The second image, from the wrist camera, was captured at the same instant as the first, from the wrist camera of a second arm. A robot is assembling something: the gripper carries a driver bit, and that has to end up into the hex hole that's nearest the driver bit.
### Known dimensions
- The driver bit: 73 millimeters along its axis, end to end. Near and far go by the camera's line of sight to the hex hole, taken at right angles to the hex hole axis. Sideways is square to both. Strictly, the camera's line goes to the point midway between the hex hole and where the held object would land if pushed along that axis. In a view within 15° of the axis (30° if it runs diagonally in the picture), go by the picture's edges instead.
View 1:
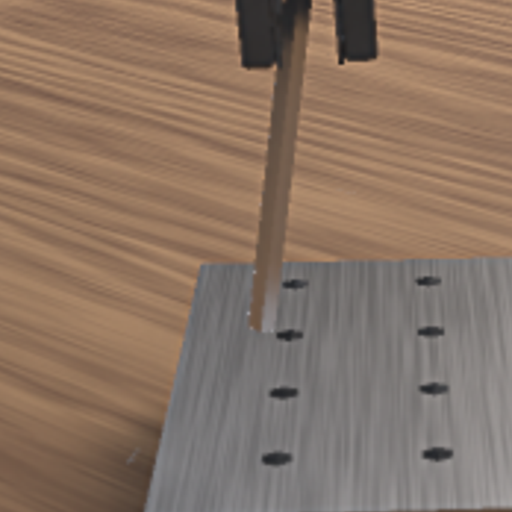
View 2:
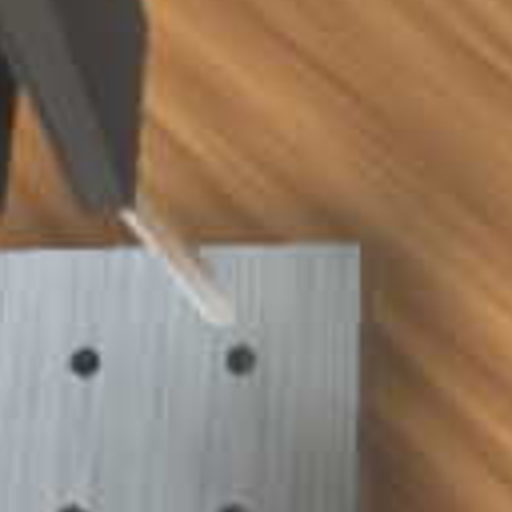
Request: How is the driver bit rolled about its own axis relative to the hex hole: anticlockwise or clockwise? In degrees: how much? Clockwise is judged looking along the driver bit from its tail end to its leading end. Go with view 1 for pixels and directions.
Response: Unclear from this view: somewhere between 6° clockwise and 28° anticlockwise. I'd look again from closer, or from another side.
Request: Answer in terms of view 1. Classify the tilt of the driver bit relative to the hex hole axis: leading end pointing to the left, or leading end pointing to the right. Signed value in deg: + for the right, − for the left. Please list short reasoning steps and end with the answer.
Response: Leading end at (261, 326)
30 mm back along its center line: (283, 130)
If it were straight, that would be at (253, 125)
The difference has a component of 29.0 px to the right
At about 7.31 px/mm, that's 29.0 / 7.31 = 4.0 mm
Its tail end leans asin(4.0 / 30) = 8° that way, so its leading end points to the left
Final answer: -8
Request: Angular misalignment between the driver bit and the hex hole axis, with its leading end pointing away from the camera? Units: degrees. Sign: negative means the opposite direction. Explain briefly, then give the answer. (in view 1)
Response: If it were straight, the driver bit would be seen about 69° from end-on
It's seen about 65° from end-on
Its tail end leans 69 - 65 = 4° nearer to the camera, so its leading end points further from the camera
Final answer: 4
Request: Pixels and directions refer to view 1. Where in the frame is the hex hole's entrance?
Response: (276, 458)
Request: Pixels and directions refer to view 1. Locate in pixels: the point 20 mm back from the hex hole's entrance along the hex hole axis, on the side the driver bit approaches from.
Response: (272, 330)
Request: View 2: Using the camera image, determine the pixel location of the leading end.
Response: (223, 313)
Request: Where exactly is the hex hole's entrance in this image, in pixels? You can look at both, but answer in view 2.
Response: (240, 359)
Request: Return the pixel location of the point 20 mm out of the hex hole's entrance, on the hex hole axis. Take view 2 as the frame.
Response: (211, 305)
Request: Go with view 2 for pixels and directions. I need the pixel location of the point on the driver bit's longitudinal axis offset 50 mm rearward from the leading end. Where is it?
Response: (44, 79)
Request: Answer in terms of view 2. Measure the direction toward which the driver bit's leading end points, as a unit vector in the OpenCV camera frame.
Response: [0.22, 0.32, 0.92]
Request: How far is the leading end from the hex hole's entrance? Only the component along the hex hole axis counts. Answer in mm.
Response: 20.1 mm
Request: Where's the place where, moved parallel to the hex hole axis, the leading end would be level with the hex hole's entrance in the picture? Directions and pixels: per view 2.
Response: (250, 367)
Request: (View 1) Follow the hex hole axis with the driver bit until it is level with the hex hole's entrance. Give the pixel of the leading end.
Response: (266, 455)
